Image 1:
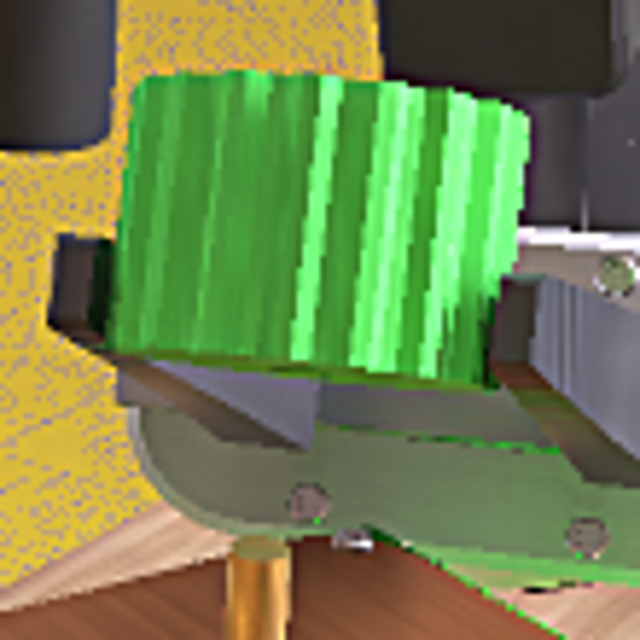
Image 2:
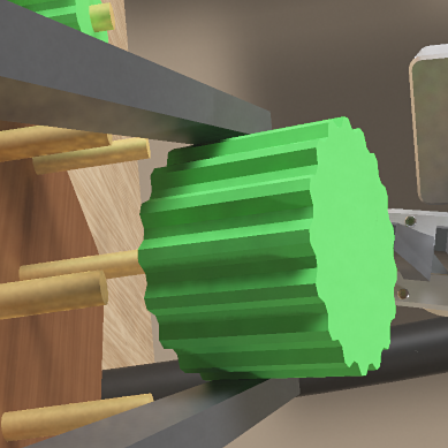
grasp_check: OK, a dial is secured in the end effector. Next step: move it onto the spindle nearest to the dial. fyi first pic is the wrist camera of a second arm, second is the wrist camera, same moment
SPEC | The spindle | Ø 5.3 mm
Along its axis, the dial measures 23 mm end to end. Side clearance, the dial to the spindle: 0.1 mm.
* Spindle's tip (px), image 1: (260, 548)
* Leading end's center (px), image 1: (298, 370)
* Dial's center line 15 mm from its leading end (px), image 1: (317, 197)
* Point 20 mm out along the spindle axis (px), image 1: (274, 334)
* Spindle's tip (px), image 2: (103, 287)
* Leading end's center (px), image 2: (204, 262)
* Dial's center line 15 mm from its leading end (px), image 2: (301, 252)
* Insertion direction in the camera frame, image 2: [-0.99, 0.14, 0.06]
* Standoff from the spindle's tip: 16 mm
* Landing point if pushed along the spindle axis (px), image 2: (97, 277)
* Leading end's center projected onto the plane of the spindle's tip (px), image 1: (286, 534)
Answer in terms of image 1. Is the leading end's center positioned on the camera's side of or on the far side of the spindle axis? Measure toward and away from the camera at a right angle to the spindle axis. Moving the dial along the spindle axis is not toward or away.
Far side
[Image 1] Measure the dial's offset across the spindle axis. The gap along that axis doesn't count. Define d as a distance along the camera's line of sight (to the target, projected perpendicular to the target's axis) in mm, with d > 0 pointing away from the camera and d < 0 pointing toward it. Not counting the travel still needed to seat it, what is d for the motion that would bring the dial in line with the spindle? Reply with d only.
-3
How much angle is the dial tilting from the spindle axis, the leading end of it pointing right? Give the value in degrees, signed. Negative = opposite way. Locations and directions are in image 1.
-3
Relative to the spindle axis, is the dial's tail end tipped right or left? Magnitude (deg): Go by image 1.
3 degrees right
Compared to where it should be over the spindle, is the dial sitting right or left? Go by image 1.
right
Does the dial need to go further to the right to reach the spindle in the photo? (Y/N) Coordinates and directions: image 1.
N
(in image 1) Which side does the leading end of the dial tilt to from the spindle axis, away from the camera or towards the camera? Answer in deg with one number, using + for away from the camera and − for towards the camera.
-25
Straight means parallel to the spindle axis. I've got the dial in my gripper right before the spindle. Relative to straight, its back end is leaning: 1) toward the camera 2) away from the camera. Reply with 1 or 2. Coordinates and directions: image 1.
2
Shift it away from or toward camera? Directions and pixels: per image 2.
Away
